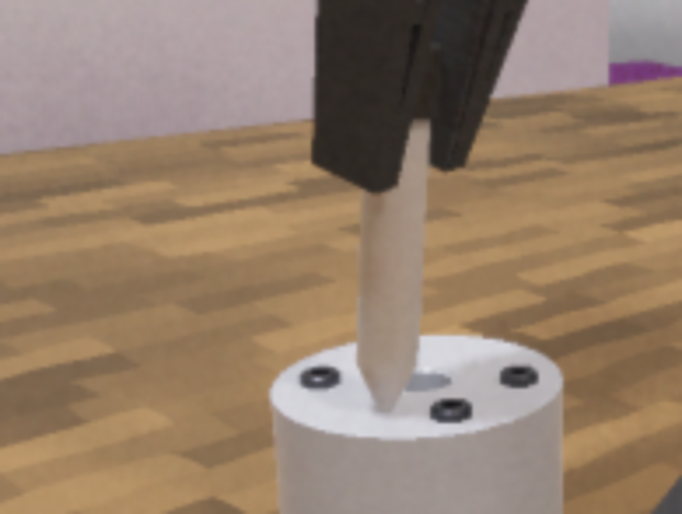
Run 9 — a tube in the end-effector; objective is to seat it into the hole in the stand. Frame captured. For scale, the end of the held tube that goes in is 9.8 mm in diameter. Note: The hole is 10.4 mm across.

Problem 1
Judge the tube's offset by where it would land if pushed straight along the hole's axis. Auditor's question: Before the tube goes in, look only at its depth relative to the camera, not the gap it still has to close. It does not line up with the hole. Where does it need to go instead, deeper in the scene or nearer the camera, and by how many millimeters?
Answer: Deeper in the scene, 14 mm
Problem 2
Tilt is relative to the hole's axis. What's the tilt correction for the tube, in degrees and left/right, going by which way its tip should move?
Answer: 4° right
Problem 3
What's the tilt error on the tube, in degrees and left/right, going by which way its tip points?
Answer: 4° left
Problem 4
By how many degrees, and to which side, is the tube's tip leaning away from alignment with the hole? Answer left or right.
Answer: 4 degrees, left
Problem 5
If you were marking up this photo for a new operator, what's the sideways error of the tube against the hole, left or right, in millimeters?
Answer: Left, 6 mm
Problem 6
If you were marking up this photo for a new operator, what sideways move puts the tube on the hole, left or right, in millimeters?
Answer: Right, 6 mm
